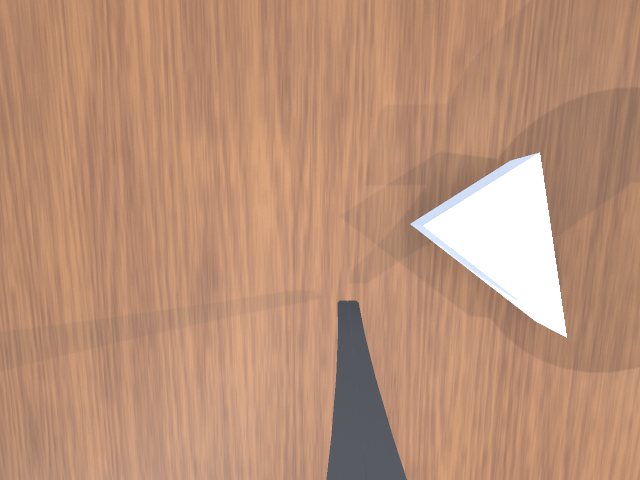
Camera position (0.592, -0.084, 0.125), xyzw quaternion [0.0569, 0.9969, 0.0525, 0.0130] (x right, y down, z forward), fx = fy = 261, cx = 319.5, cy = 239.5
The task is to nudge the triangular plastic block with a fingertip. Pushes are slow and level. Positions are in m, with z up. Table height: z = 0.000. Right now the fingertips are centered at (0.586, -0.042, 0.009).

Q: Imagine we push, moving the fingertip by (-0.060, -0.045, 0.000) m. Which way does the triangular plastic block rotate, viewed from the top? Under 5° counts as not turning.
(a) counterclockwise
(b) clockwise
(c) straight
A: b

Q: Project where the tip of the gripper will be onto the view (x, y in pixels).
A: (473, 189)
